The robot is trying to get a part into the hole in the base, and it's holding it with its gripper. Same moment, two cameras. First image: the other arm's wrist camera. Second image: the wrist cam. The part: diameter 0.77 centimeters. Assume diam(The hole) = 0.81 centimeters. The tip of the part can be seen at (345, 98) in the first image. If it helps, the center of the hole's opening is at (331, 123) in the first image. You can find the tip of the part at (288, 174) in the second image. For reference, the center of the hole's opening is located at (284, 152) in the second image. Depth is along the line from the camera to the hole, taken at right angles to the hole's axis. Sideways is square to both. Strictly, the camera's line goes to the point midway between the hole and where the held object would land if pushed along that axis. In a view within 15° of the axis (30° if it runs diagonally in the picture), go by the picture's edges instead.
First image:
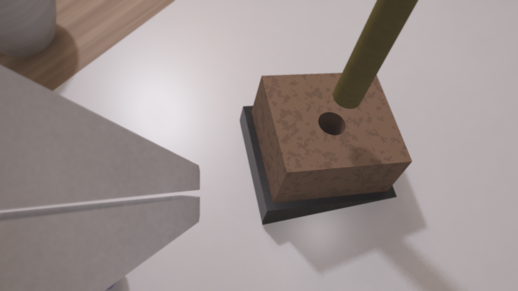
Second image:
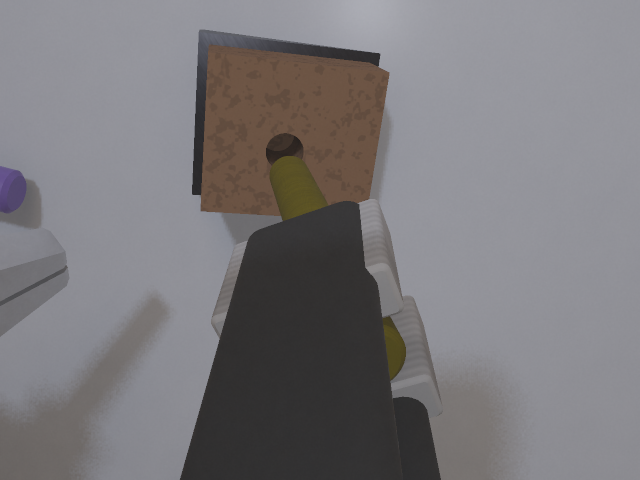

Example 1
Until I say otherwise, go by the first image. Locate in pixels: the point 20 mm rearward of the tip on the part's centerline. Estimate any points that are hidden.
(374, 44)

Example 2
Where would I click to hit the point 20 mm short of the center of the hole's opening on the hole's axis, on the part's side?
(355, 77)

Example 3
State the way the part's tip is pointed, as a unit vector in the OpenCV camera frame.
[-0.18, 0.55, 0.82]

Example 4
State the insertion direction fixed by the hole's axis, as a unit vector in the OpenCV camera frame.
[-0.18, 0.54, 0.82]

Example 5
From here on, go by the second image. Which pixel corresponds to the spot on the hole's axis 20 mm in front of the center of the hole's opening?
(296, 180)

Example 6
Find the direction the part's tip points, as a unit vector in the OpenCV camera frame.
[-0.17, -0.39, 0.91]

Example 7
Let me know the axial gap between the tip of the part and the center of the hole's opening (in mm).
12.7

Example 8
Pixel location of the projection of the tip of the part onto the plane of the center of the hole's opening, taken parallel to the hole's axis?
(282, 157)

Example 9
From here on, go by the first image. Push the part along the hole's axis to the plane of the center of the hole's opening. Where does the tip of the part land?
(331, 126)

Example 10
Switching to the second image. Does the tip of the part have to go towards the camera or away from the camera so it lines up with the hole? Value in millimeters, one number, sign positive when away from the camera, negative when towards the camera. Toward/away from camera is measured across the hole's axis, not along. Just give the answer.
-0.8
